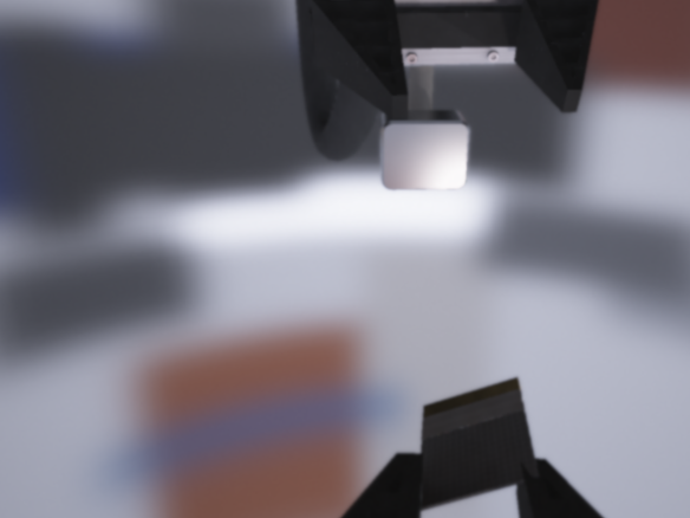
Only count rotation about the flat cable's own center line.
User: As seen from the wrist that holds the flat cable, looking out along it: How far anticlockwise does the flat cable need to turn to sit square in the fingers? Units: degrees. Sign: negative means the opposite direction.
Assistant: -22.8
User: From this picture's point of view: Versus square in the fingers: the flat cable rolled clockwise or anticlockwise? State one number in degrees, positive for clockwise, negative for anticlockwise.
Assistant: -22.8
